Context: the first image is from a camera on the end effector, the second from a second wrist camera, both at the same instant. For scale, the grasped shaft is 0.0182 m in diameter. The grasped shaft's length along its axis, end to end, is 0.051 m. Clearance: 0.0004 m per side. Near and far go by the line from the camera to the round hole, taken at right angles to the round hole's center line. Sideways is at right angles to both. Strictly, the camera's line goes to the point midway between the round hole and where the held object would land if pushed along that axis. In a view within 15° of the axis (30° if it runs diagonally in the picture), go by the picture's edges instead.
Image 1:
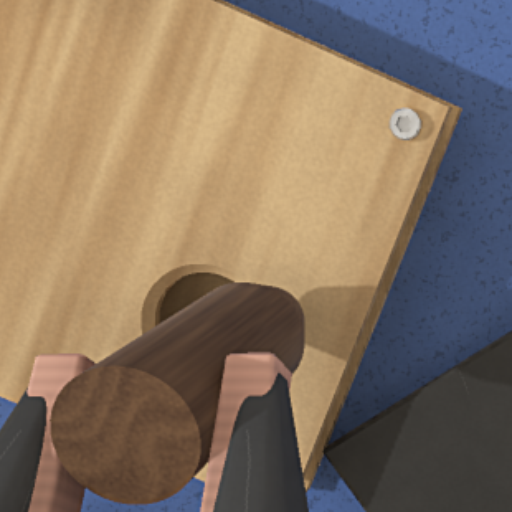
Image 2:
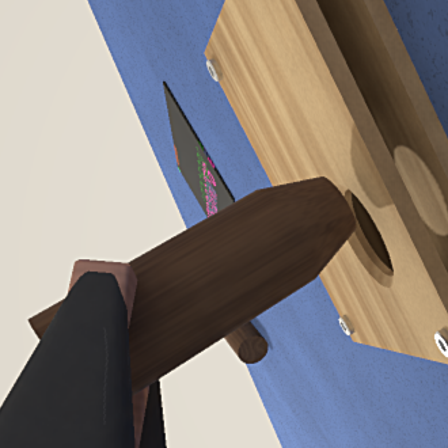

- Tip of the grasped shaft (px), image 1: (271, 317)
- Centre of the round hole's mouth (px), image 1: (204, 327)
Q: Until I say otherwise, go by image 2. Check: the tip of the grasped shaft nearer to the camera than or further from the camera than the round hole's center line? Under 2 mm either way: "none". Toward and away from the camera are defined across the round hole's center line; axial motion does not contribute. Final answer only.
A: Nearer
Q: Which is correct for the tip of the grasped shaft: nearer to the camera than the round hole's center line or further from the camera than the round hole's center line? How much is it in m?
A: Nearer, 0.012 m
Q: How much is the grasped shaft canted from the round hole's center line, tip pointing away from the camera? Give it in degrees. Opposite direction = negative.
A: +2
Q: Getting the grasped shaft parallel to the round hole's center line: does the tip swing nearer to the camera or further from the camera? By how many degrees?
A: Nearer, 2°
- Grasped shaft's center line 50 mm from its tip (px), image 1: (128, 434)
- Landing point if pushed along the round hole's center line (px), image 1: (281, 312)
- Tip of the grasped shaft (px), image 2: (337, 204)
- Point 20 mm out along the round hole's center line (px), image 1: (149, 353)
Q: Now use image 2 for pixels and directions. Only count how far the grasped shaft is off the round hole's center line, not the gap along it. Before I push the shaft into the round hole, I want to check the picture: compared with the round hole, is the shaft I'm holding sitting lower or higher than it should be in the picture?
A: higher
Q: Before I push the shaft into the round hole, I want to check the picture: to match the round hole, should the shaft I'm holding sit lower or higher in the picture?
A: lower
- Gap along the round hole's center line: 0.005 m
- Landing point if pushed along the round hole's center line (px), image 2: (360, 192)
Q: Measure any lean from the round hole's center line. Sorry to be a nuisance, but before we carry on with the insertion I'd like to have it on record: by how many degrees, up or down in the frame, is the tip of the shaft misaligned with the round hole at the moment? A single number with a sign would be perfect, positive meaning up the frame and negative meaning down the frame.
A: +5°
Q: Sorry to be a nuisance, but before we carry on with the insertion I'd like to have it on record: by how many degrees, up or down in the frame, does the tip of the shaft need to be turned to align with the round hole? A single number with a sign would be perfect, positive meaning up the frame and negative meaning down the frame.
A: -5°
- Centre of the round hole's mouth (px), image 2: (362, 236)
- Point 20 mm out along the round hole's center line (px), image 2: (270, 284)
